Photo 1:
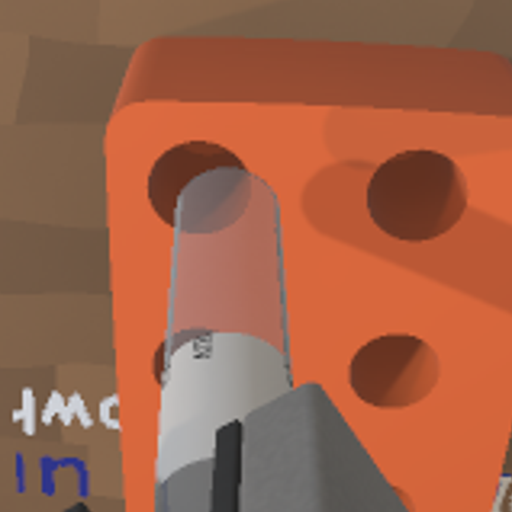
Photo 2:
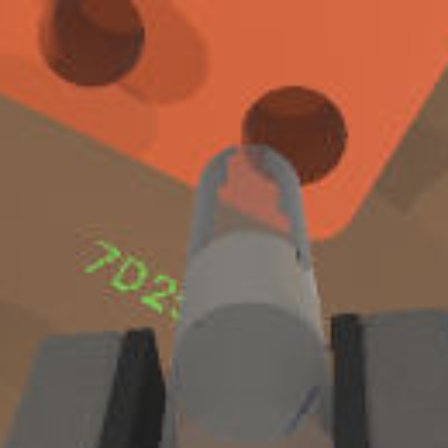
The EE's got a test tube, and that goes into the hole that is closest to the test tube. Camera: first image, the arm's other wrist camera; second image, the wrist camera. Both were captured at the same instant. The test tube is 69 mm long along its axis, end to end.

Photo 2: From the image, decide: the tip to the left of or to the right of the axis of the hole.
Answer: Left
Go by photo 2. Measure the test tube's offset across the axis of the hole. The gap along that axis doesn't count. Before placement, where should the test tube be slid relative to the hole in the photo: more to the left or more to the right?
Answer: It should be slid more to the right.
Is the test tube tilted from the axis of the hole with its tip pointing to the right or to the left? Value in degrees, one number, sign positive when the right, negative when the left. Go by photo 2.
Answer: -2
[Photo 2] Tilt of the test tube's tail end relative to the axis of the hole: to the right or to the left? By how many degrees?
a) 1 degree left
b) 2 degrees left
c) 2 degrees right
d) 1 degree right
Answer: c
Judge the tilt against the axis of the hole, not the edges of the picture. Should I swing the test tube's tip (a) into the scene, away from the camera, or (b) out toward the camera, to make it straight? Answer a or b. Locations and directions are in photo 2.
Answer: b
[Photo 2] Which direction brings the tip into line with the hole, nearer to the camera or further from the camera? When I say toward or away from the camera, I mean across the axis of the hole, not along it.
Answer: Nearer
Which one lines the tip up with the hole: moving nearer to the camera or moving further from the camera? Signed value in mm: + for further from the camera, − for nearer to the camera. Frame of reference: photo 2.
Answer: -2
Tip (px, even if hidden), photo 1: (227, 208)
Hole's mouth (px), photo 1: (199, 188)
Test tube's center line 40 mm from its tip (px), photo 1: (227, 418)
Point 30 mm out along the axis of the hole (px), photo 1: (188, 291)
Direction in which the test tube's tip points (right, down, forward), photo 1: [-0.02, -0.70, 0.72]
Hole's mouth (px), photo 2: (293, 137)
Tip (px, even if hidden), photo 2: (248, 192)
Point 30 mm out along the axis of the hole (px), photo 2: (296, 224)
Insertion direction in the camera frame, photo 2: [-0.02, -0.48, 0.88]
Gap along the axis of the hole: 16 mm
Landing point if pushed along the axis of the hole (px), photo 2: (251, 149)
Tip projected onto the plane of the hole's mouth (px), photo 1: (230, 161)
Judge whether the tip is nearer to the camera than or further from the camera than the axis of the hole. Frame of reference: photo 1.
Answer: Nearer
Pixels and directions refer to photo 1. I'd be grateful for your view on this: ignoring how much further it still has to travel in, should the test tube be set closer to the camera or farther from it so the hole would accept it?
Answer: farther
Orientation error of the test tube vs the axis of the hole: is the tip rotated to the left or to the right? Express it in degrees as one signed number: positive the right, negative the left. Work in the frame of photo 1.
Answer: -1
